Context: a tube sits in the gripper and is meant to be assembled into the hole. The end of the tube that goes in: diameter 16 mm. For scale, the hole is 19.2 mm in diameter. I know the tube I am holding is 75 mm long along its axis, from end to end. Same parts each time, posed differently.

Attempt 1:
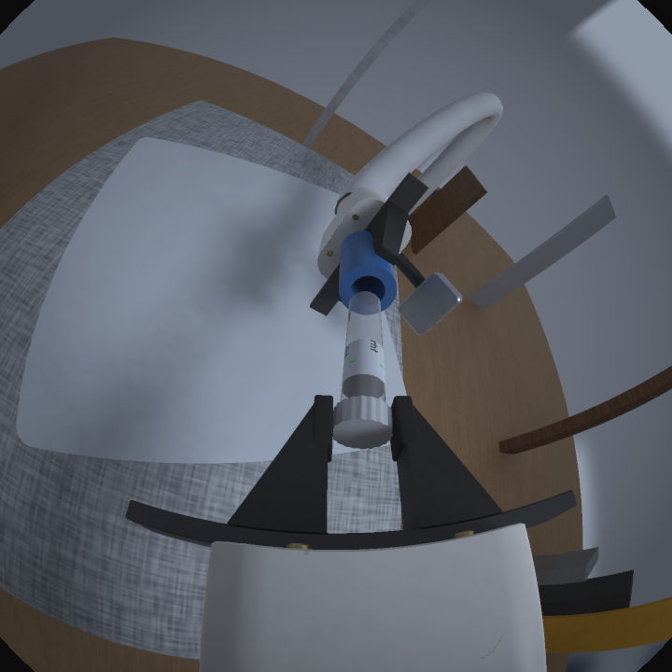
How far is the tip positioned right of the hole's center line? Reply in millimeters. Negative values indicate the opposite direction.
-2.4
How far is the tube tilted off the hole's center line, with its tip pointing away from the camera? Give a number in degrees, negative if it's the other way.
0.7
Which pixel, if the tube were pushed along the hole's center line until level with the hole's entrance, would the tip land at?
[363, 291]
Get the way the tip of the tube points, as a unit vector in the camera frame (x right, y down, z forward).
[0.09, -0.64, 0.76]
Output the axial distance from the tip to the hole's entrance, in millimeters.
12.0 mm

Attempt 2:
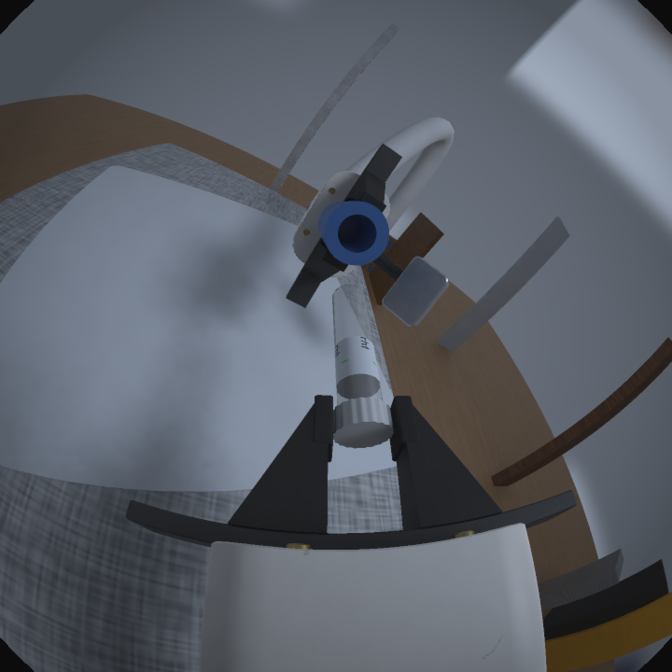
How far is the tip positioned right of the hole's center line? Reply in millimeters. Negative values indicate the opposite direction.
-4.8
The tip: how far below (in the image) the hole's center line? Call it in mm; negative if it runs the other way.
31.4
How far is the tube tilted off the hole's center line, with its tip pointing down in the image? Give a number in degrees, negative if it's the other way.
-16.6
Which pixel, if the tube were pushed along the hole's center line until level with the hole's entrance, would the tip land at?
[347, 294]
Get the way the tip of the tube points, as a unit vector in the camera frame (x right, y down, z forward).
[-0.04, -0.69, 0.72]
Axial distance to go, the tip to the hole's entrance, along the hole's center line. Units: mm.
Hard to tell when looking along the axis: about 0 to 14 mm. A side view would settle it.
